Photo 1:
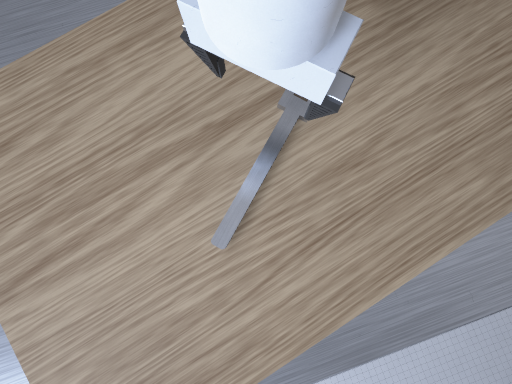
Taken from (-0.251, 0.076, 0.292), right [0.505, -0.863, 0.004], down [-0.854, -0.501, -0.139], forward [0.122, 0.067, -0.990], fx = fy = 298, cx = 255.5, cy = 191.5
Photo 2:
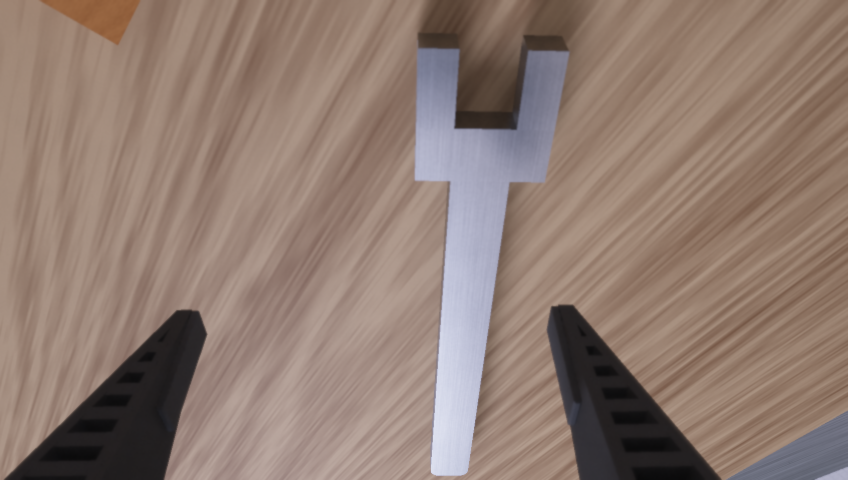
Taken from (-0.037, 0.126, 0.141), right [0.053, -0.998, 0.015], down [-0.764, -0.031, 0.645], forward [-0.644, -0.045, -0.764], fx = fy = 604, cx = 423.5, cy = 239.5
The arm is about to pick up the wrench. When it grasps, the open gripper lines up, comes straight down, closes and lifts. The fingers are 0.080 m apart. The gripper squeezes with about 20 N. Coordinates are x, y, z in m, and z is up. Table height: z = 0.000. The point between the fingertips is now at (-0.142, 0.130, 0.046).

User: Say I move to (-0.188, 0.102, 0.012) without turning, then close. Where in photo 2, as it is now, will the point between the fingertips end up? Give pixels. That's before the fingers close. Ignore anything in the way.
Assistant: (466, 340)

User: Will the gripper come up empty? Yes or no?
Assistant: Yes
